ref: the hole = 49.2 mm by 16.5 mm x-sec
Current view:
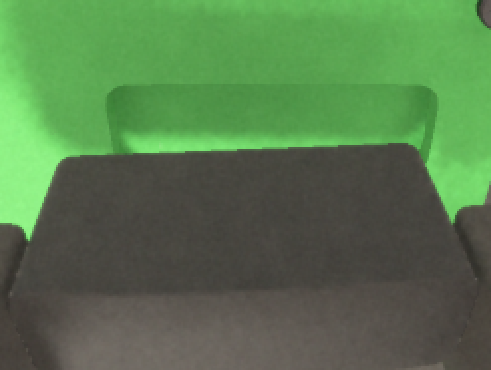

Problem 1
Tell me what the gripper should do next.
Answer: Swing the grasped workpiece's tail end 3° left, pivoting on its leading end. Move the grasped workpiece 4.5 mm right and 1.7 mm toward the camera. Then push it straight in.
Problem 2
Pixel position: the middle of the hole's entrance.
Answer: (272, 132)
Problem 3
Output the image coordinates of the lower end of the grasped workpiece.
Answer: (239, 196)
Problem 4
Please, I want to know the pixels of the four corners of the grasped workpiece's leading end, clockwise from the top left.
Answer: (50, 155), (423, 141), (407, 229), (74, 242)
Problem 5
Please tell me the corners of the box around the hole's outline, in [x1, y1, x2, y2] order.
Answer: [102, 84, 442, 176]
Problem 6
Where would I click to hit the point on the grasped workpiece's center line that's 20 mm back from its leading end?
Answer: (243, 315)
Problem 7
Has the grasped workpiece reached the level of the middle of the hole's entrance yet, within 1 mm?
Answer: No
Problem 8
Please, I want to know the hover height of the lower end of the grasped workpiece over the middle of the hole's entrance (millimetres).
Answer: 12.9 mm
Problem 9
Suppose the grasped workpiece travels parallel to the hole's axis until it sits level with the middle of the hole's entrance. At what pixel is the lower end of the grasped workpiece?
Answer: (242, 141)
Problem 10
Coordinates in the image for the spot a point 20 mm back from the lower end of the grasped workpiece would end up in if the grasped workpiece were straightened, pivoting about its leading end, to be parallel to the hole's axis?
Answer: (232, 315)
